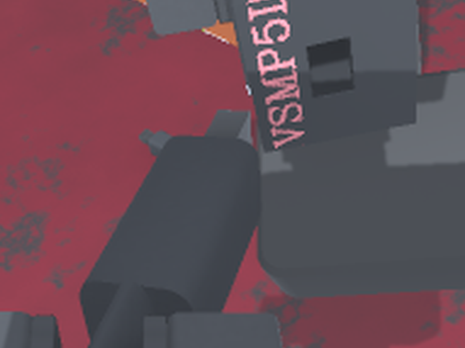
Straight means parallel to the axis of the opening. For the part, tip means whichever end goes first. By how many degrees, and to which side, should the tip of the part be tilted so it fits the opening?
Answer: 15° to the left
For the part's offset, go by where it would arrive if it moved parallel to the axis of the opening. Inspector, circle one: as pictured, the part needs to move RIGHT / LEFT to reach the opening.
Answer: Right
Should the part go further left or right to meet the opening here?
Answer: right
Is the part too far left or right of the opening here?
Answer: left
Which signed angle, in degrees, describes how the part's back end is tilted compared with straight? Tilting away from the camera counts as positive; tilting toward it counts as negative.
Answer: -14°
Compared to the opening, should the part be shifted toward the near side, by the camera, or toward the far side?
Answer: Toward the near side, 5 mm.
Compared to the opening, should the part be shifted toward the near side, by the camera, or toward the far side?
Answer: Toward the near side, 5 mm.
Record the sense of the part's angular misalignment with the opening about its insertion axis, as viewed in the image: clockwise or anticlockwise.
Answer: clockwise
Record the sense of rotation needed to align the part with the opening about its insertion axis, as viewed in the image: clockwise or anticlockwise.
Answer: anticlockwise
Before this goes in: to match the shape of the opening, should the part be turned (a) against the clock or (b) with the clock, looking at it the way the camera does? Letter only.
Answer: a
